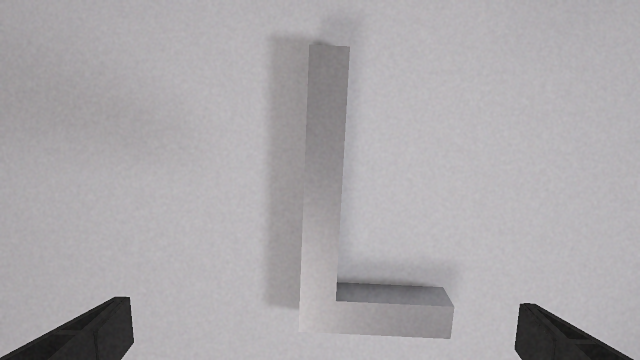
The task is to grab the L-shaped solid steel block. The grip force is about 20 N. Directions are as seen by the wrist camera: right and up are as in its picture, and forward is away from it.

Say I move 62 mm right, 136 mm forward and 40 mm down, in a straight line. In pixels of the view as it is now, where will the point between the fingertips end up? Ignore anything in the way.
[428, 314]

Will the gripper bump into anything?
Yes

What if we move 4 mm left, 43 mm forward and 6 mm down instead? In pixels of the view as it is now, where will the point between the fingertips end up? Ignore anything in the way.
[312, 300]

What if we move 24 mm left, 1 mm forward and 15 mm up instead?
[235, 265]
